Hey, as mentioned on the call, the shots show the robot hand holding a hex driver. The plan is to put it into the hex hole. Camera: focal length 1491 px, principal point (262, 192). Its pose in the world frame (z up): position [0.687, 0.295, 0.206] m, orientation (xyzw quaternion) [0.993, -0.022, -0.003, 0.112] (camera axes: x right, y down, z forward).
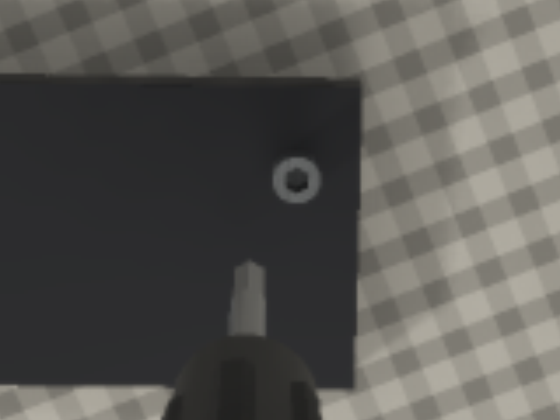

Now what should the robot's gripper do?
Move the hex driver 5.8 mm to the right and 1.2 mm toward the bottom of the picture. Then guide it straight in.
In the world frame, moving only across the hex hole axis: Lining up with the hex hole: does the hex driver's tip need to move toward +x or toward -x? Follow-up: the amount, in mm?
5.8 mm +x
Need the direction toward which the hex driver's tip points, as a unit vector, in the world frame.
[0.00, 0.00, -1.00]
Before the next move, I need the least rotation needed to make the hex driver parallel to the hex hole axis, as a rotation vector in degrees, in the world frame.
[0, 0, 0]
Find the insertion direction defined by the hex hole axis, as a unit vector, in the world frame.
[0.00, 0.00, -1.00]
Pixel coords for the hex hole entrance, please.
(296, 180)
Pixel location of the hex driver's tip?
(249, 276)
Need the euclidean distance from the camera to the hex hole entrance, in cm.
19.8 cm
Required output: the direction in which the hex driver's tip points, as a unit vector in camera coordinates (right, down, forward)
[0.00, -0.22, 0.98]
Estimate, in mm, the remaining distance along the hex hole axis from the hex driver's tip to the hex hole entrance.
Unclear from nearly end-on: roughly 41 to 61 mm. A side view would help.
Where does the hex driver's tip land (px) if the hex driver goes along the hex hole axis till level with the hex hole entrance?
(252, 171)
